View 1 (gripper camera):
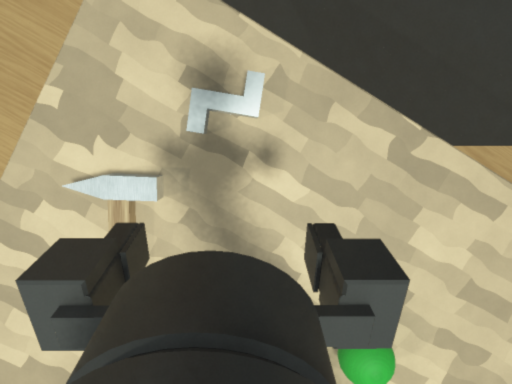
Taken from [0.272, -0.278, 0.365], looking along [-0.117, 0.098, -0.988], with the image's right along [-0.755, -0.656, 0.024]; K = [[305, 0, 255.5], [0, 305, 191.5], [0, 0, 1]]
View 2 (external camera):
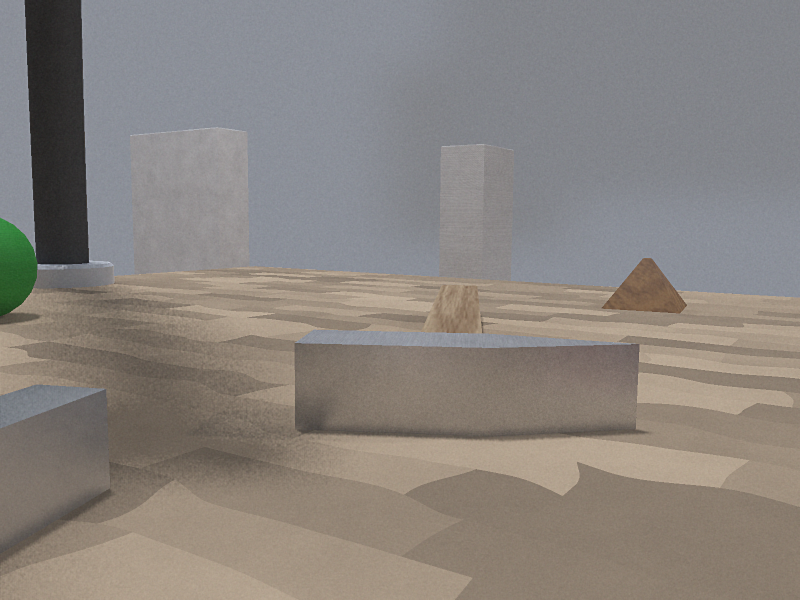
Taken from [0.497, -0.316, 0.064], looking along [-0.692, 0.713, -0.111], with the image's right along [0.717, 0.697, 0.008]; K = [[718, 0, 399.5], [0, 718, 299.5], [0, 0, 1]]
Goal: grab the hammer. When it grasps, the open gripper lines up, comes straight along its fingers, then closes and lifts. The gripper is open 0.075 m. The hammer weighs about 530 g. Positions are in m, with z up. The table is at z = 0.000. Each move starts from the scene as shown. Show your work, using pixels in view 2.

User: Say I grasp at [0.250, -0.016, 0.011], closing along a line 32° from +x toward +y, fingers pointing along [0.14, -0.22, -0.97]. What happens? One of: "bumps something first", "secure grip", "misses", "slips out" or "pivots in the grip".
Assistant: Open fingertips: [389, 314] and [526, 319]
Their height above the table: 0.011 m
Way in: clear.
The fingers overlap it by 0.012 m from their tips.
Width at the pads: 0.026 m
Once gripped, the pads press on it about 5° from head-on.
Weight: about 530 g
Center of mass: [439, 369]
That's more twist than the pads can resist.
Answer: pivots in the grip

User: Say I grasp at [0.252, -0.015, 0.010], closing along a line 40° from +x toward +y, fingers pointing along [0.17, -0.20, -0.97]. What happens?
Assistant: Open fingertips: [391, 319] and [530, 321]
Their height above the table: 0.010 m
Way in: clear.
The fingers overlap it by 0.013 m from their tips.
Width at the pads: 0.024 m
Once gripped, the pads press on it head-on.
Weight: about 530 g
Center of mass: [439, 369]
That's more twist than the pads can resist.
Answer: It swings in the fingers, since they grip too far from its center of mass.

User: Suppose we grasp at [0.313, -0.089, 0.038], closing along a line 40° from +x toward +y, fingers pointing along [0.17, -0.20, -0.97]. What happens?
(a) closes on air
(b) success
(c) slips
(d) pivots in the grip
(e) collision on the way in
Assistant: Open fingertips: [370, 283] and [555, 286]
Their height above the table: 0.038 m
Way in: clear.
Between the pads: nothing. They close 0.016 m short of it.
Answer: a

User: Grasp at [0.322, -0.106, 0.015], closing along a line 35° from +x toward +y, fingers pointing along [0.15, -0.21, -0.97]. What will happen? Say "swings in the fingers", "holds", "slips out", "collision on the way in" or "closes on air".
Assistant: Open fingertips: [357, 343] and [552, 350]
Their height above the table: 0.015 m
Way in: clear.
The fingers overlap it by 0.007 m from their tips.
Width at the pads: 0.024 m
Once gripped, the pads press on it head-on.
Weight: about 530 g
Center of mass: [439, 369]
The pads can hold that.
Answer: holds

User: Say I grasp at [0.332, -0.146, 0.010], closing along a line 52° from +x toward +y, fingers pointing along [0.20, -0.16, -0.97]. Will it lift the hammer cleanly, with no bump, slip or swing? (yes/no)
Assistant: Open fingertips: [284, 382] and [505, 377]
Their height above the table: 0.010 m
Way in: clear.
The fingers overlap it by 0.017 m from their tips.
Width at the pads: 0.063 m
Once gripped, the pads press on it about 15° from head-on.
Weight: about 530 g
Center of mass: [439, 369]
The pads can hold that.
Answer: yes

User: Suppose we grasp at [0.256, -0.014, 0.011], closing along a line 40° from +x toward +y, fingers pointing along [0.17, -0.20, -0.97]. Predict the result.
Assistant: Open fingertips: [398, 316] and [538, 318]
Their height above the table: 0.011 m
Way in: clear.
The fingers overlap it by 0.012 m from their tips.
Width at the pads: 0.025 m
Once gripped, the pads press on it head-on.
Weight: about 530 g
Center of mass: [439, 369]
That's more twist than the pads can resist.
Answer: It swings in the fingers, since they grip too far from its center of mass.
